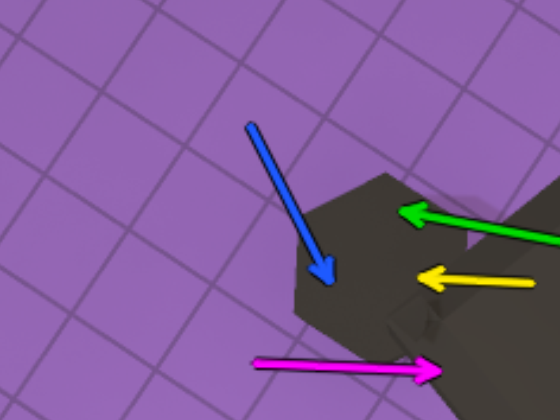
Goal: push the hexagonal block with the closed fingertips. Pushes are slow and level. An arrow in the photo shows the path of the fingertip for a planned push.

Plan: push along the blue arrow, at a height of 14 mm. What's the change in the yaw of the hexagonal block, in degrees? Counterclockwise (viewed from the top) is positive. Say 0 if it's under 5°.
17
